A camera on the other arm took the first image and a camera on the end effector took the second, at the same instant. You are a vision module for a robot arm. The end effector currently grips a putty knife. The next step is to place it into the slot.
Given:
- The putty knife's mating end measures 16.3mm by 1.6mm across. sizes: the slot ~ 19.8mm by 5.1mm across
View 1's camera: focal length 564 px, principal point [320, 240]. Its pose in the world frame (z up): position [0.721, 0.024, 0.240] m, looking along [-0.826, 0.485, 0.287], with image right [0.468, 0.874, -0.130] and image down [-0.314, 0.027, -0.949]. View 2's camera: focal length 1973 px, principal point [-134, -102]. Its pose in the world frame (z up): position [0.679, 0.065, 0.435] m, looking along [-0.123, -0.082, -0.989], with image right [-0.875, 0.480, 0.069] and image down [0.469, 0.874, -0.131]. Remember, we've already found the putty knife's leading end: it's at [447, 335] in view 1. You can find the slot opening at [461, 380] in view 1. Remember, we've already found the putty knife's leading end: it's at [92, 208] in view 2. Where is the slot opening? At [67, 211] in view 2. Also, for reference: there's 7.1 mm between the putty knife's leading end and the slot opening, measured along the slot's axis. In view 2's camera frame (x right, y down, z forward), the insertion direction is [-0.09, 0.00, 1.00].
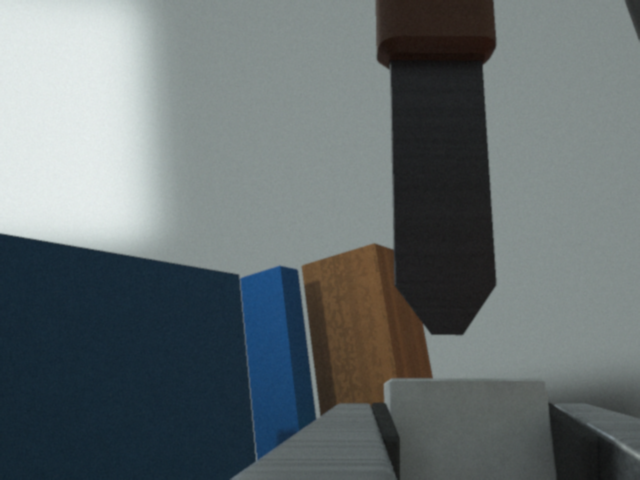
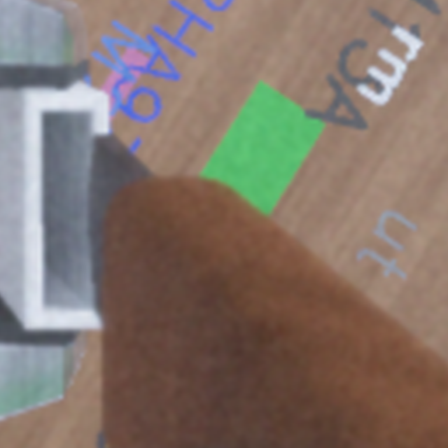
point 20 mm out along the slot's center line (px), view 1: [451, 255]
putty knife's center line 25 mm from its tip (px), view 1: [440, 185]
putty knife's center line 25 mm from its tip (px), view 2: [128, 258]
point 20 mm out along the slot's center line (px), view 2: [110, 247]
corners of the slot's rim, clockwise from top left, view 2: [41, 110], [93, 110], [93, 312], [41, 313]
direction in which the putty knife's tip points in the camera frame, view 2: [0.00, -0.01, 1.00]
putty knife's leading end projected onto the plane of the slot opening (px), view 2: [77, 197]
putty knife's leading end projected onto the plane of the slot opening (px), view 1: [450, 380]
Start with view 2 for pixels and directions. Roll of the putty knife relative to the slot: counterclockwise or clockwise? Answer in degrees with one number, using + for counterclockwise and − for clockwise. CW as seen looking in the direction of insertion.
0
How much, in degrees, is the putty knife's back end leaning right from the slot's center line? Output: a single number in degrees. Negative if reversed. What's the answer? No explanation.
-5
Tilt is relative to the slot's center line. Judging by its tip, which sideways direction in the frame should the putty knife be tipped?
Left
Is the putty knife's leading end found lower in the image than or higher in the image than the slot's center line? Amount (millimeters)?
1.4 mm higher
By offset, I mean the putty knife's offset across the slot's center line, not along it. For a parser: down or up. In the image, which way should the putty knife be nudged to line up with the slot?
down
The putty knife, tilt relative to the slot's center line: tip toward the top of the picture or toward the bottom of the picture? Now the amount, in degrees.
0 degrees
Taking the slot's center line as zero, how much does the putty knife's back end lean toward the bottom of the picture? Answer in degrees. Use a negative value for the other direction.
0
